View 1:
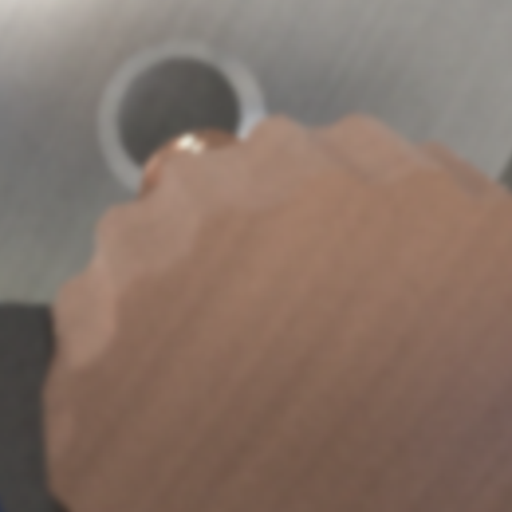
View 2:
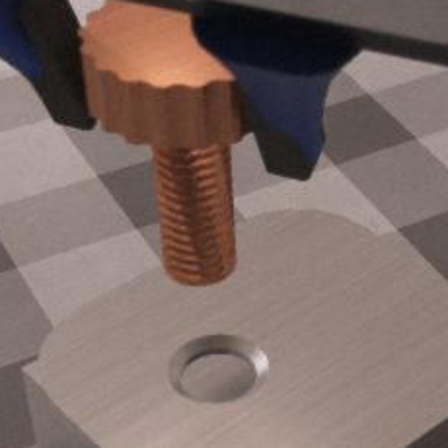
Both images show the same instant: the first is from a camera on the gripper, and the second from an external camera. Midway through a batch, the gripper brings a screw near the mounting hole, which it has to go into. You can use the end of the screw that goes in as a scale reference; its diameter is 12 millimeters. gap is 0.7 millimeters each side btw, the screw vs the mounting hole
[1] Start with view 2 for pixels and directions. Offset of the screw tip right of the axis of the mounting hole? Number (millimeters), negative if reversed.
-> -1.8

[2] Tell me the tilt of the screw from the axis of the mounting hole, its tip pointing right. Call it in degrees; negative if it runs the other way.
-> 0.0
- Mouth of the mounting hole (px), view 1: (182, 123)
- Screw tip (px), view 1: (206, 198)
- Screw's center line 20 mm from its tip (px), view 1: (259, 289)
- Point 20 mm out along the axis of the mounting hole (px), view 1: (218, 178)
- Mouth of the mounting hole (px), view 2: (217, 368)
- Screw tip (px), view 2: (199, 264)
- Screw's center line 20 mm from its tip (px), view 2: (192, 161)
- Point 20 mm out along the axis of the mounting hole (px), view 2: (212, 279)
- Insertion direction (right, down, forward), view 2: [-0.01, 0.73, 0.69]
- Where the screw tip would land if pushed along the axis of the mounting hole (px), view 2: (207, 369)
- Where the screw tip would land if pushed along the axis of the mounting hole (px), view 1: (167, 131)
